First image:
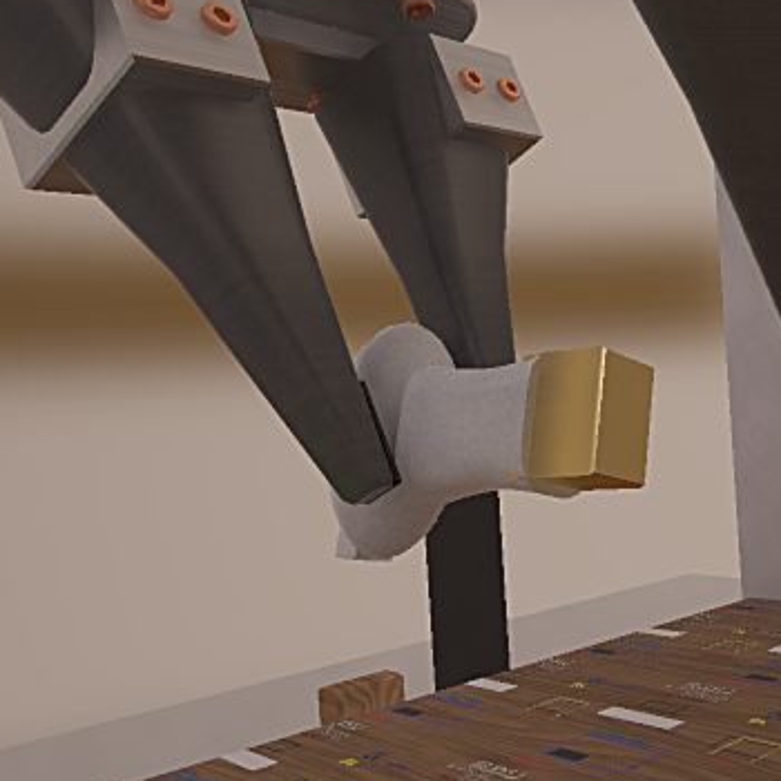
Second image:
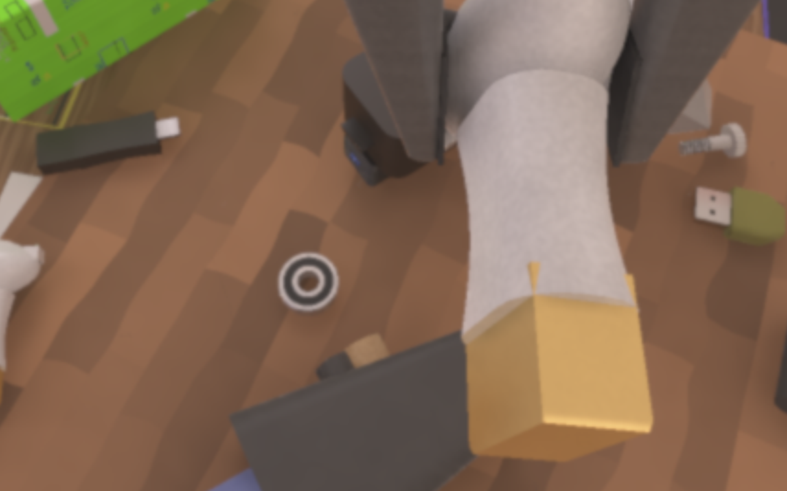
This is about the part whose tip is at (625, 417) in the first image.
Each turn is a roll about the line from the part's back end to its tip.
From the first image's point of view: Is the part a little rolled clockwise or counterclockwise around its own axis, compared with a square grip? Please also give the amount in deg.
17.4° clockwise
